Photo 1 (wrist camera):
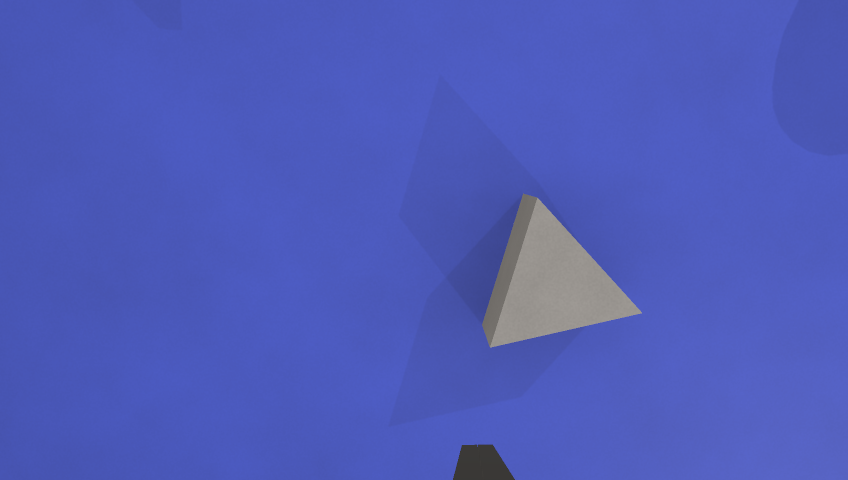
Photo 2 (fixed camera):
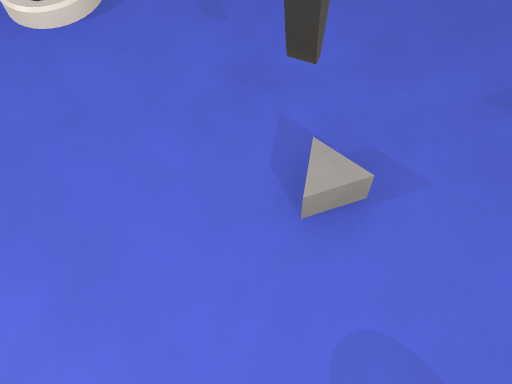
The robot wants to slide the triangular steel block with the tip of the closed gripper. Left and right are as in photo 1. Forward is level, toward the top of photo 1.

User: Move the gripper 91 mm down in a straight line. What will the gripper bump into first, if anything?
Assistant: The table
